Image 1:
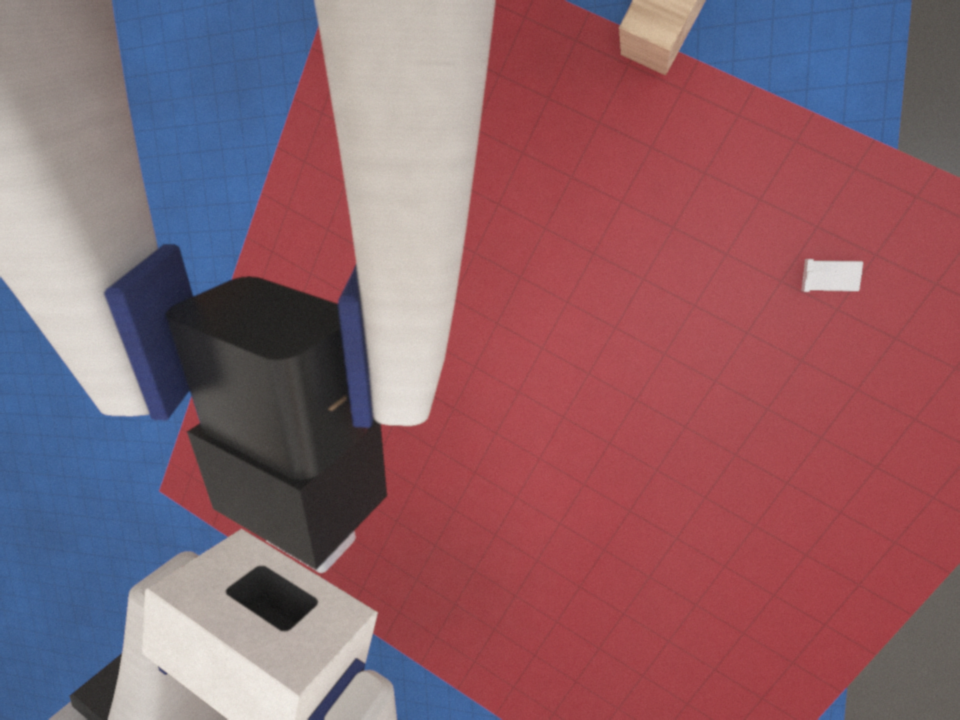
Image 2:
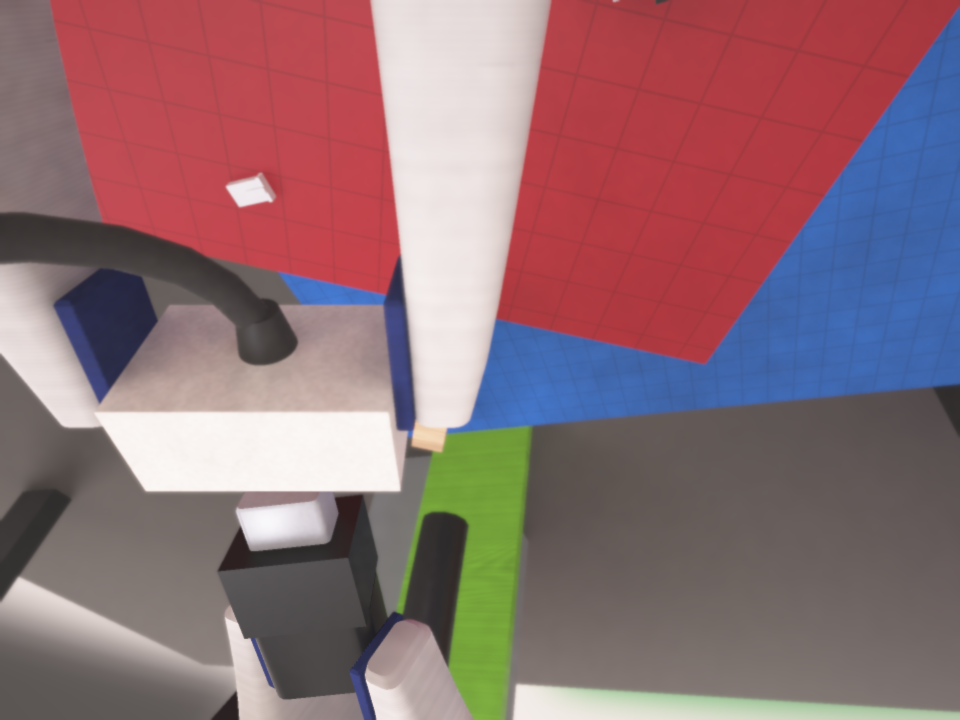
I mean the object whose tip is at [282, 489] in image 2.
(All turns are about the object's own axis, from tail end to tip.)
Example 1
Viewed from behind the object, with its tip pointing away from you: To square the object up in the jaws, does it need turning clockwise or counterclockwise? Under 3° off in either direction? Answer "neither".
Counterclockwise

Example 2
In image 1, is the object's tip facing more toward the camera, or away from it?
Away

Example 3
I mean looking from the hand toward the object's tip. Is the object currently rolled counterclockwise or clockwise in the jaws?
Clockwise

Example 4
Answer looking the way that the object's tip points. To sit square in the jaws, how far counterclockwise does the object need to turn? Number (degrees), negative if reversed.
29

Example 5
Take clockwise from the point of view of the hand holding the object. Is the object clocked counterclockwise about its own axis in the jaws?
No
